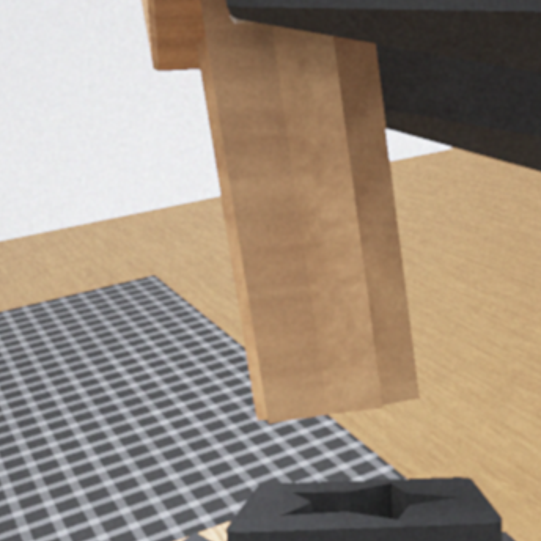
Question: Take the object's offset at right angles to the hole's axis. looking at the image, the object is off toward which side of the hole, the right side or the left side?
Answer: the left side
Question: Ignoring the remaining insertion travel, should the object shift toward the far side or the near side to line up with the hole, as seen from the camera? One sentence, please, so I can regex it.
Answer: It should shift toward the near side.
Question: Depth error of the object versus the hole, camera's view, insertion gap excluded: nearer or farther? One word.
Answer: farther
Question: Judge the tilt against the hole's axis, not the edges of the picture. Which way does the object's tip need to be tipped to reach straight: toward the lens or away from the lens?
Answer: Away from the lens, by 2.2°.
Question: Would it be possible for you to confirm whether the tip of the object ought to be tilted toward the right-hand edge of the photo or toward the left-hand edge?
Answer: It ought to be tilted toward the left-hand edge.
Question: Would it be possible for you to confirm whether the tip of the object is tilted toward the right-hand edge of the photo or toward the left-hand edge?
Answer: It is tilted toward the right-hand edge.
